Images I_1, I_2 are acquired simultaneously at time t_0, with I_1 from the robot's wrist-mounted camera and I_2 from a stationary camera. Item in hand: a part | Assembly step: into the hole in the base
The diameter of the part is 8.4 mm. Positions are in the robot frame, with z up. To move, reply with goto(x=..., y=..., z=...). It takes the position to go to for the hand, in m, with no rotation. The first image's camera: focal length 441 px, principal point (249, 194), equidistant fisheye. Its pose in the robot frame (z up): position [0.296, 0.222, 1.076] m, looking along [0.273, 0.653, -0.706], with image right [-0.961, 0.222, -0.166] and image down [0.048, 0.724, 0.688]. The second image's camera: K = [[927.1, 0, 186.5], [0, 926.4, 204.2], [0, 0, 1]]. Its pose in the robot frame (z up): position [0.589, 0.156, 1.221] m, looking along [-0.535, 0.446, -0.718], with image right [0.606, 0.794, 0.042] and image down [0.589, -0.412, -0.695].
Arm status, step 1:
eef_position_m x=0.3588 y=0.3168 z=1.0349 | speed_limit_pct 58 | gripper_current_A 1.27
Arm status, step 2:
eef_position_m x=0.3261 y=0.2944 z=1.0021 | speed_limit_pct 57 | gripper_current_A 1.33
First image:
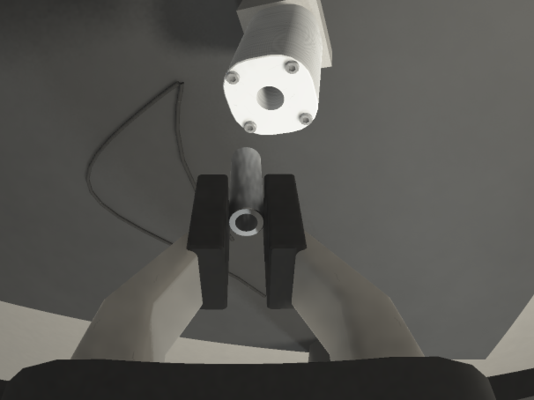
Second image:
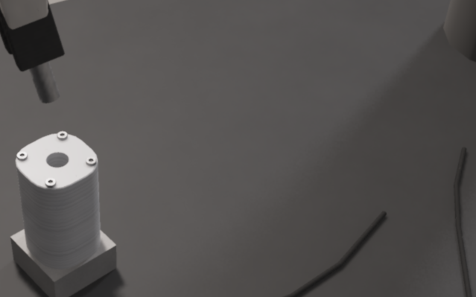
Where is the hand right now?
x=0.3261 y=0.2944 z=1.0021

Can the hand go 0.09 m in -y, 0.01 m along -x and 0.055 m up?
goto(x=0.3161, y=0.2044, z=1.0571)

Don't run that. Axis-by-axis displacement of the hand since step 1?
x=-0.0327 y=-0.0224 z=-0.0328
